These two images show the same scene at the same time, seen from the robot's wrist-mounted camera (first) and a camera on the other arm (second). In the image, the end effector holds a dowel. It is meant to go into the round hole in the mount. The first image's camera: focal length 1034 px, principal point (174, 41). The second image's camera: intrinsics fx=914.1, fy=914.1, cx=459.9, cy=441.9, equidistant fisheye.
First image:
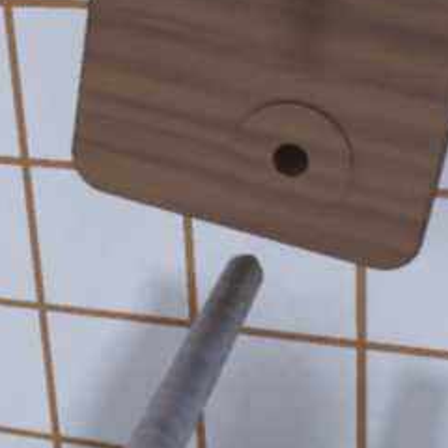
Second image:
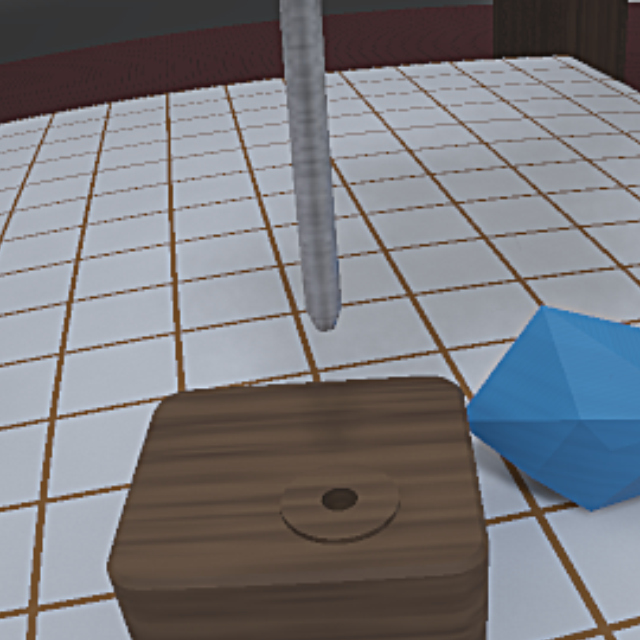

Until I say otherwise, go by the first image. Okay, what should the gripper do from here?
Tilt the dowel's back end 5° to the far side, pivoting on its tip. Move the dowel 1 mm left. Then guide it straight in.
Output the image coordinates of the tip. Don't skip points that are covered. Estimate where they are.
(249, 263)
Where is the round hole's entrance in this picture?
(290, 160)
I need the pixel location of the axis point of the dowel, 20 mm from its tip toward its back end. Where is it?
(208, 344)
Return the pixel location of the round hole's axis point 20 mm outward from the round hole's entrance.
(262, 223)
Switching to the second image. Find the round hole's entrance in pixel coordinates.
(339, 499)
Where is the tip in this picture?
(325, 327)
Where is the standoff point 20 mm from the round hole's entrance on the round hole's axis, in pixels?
(327, 387)
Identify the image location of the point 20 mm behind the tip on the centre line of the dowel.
(312, 181)
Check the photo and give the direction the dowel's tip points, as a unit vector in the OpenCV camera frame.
[0.02, 0.86, 0.51]
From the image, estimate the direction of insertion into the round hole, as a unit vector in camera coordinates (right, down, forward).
[0.01, 0.81, 0.59]
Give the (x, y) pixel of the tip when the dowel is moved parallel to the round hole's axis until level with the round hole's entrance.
(343, 500)
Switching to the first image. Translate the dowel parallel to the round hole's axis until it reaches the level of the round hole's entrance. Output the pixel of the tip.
(293, 163)
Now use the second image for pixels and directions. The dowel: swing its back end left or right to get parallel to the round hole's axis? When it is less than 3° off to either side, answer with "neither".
neither
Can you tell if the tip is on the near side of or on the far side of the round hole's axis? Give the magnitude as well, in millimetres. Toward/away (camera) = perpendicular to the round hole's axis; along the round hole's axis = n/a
0 mm
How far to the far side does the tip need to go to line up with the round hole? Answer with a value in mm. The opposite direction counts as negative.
0
